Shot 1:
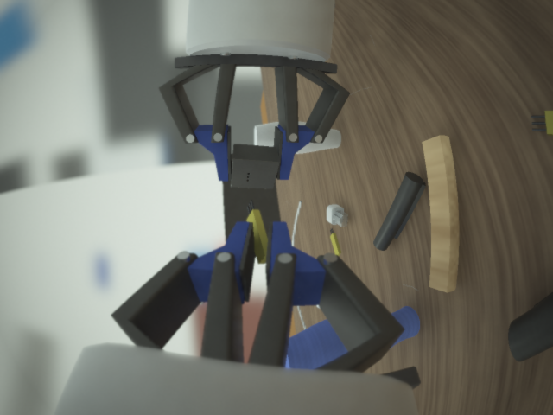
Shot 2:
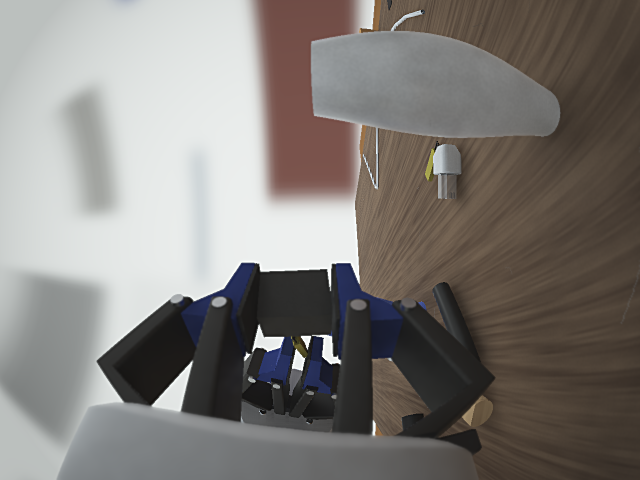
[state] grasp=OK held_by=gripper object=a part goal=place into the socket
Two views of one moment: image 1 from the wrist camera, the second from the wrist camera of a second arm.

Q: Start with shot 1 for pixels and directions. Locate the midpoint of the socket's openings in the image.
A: [248, 177]
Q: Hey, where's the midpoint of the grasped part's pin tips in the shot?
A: [249, 203]
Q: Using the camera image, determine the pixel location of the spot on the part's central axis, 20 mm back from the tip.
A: [258, 237]
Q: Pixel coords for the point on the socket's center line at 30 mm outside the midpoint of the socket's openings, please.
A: [250, 217]
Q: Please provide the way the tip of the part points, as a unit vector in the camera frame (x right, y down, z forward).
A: [-0.27, -0.80, 0.54]
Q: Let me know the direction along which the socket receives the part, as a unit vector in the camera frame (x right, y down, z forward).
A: [-0.12, -0.74, 0.66]
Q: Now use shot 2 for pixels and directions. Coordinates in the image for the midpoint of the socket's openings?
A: [288, 310]
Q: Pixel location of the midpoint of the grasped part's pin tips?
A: [291, 333]
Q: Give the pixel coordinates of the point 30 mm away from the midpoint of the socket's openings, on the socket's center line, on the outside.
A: [292, 340]
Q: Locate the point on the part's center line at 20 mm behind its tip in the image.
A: [300, 345]
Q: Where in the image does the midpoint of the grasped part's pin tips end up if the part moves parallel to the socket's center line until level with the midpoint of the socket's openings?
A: [288, 311]
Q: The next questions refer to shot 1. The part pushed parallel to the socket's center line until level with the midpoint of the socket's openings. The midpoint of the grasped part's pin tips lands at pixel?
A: [248, 177]
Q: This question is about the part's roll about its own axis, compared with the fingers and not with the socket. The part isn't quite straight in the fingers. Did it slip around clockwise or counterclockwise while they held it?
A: It slipped around clockwise, 28 degrees.
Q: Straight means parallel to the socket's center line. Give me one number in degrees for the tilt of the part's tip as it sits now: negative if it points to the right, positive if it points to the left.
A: +9°
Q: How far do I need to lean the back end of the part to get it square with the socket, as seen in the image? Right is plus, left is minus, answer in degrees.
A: -9°
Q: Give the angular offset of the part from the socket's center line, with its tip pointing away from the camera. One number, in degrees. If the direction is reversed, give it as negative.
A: -7
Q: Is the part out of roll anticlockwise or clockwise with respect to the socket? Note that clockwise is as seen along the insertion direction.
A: Clockwise
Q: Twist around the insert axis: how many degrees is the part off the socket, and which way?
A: 14°, clockwise
